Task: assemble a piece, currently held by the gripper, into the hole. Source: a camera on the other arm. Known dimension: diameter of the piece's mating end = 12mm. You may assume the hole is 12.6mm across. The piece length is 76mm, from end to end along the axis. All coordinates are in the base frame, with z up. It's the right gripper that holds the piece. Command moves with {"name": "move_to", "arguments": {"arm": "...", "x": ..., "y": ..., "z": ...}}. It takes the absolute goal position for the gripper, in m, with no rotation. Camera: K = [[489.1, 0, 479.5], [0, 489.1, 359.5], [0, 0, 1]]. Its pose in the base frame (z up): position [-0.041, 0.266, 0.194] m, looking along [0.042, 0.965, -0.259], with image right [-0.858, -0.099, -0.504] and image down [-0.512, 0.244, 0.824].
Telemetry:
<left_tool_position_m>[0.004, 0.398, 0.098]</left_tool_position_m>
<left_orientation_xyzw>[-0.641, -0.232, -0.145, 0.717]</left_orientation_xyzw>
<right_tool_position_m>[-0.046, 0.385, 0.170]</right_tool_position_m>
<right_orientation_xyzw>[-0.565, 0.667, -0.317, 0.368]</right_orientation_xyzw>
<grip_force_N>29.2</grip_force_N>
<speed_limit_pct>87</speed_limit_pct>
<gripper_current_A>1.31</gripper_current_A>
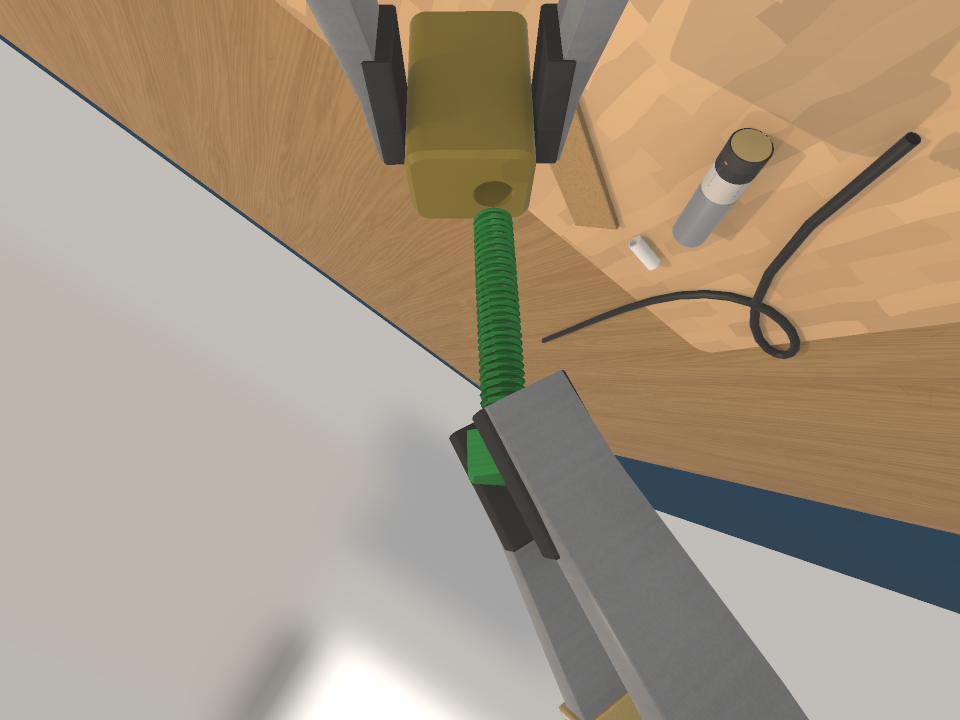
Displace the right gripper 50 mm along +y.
{"name": "move_to", "arguments": {"arm": "right", "x": -0.046, "y": 0.435, "z": 0.170}}
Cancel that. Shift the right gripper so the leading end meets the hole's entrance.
{"name": "move_to", "arguments": {"arm": "right", "x": -0.041, "y": 0.387, "z": 0.161}}
